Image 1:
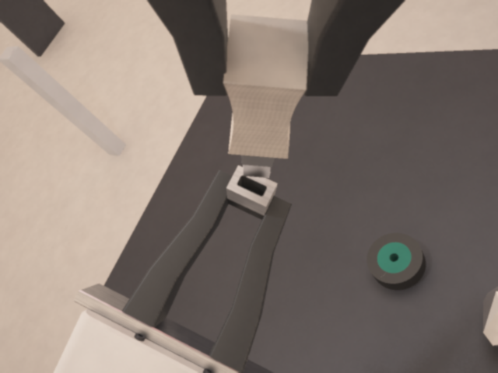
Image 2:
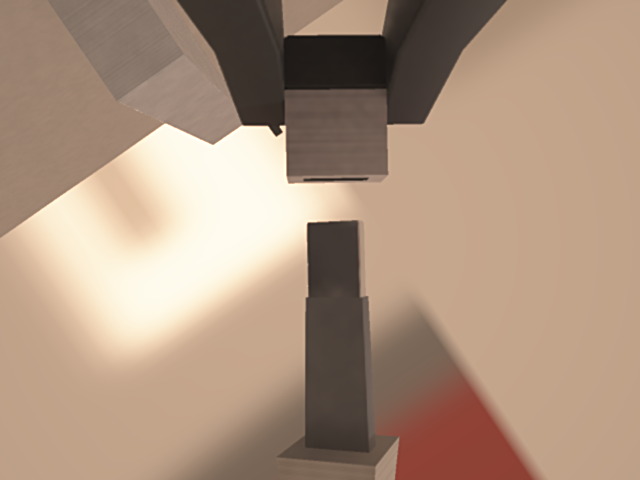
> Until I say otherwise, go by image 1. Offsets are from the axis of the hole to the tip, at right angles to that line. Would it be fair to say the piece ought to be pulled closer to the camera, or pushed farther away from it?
pulled
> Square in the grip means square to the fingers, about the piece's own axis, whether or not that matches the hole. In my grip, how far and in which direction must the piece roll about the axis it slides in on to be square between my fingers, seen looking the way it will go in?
5° counterclockwise
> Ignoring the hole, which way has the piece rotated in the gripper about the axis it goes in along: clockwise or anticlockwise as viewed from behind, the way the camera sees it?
clockwise
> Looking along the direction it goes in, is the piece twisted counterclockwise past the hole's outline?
Yes.
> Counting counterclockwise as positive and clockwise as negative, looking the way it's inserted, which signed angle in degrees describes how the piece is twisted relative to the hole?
21°
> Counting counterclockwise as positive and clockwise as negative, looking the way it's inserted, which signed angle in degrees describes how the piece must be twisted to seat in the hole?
-21°
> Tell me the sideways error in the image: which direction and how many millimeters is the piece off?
Right, 1.4 mm
